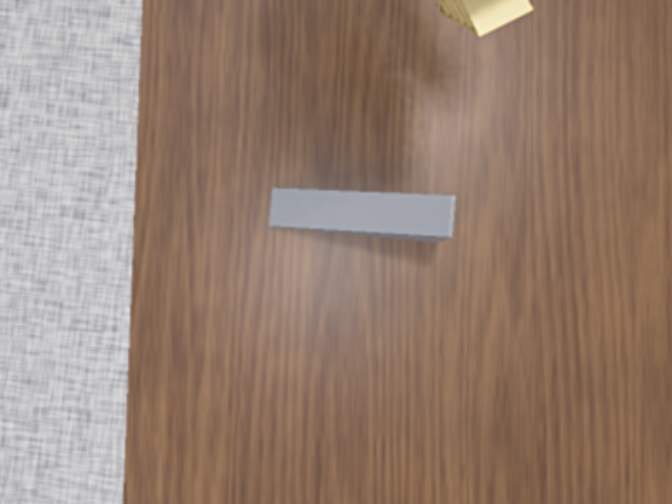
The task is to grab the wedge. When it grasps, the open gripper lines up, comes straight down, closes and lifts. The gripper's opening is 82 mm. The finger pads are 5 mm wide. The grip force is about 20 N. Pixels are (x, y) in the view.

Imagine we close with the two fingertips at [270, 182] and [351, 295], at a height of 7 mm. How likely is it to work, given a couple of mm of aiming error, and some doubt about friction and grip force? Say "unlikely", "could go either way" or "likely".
unlikely
